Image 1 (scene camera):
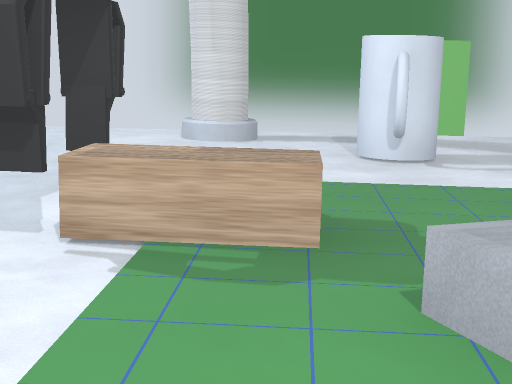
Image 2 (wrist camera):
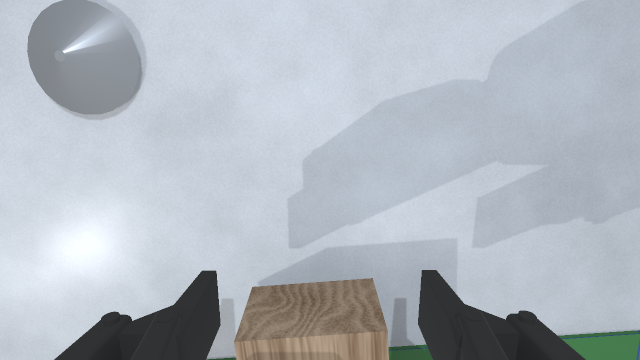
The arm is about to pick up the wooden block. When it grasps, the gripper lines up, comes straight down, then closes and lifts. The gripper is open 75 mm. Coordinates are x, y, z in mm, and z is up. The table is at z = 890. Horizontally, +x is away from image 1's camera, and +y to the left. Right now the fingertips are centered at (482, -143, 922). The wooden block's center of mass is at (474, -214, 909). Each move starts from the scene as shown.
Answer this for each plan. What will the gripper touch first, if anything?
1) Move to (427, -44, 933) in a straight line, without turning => Nothing
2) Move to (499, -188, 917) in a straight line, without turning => The wooden block
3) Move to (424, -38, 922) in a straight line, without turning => Nothing
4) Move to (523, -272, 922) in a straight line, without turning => The wooden block
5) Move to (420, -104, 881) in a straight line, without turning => The table
